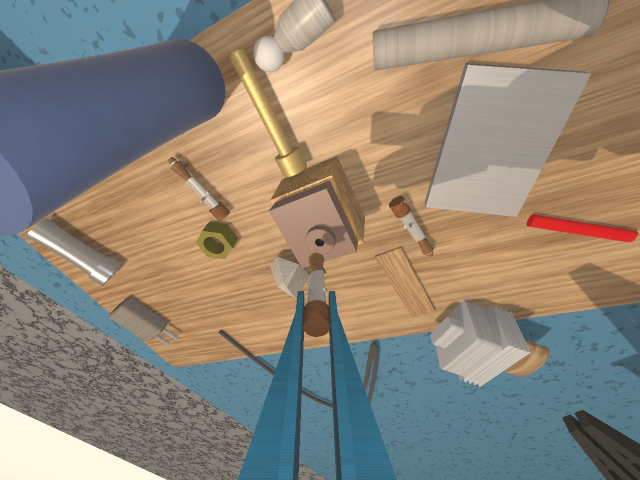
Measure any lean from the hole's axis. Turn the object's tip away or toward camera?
toward

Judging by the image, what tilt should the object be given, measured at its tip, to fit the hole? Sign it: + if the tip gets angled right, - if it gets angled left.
10.5°
